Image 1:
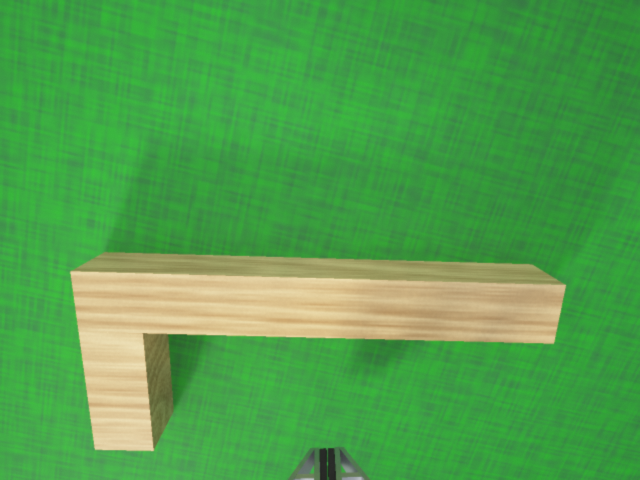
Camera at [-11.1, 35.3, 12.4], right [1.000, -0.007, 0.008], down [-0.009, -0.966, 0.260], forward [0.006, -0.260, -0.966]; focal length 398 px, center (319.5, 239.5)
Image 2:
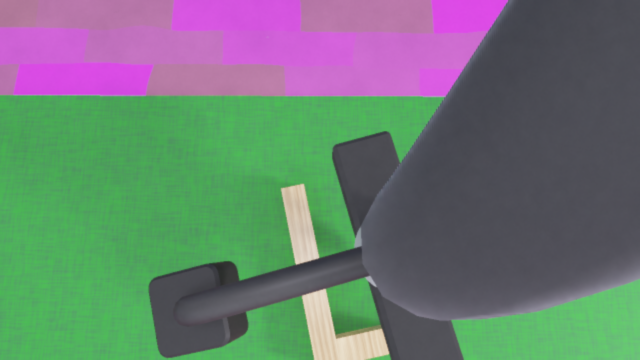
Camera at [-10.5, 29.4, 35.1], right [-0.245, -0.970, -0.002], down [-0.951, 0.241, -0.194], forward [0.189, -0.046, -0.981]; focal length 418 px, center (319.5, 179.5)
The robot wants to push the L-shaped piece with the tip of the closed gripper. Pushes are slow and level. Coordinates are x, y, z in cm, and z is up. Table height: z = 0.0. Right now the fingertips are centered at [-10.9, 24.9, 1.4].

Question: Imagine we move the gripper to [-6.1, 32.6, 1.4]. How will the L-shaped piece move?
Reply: It slides, and turns counterclockwise by about 20° (seen from above).

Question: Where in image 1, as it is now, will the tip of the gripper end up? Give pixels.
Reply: [492, 230]

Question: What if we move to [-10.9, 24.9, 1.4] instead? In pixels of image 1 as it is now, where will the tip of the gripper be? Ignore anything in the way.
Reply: [327, 454]

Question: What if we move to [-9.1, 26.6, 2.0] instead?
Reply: [385, 422]

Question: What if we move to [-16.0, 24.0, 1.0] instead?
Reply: [180, 467]

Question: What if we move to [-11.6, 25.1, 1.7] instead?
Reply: [304, 455]
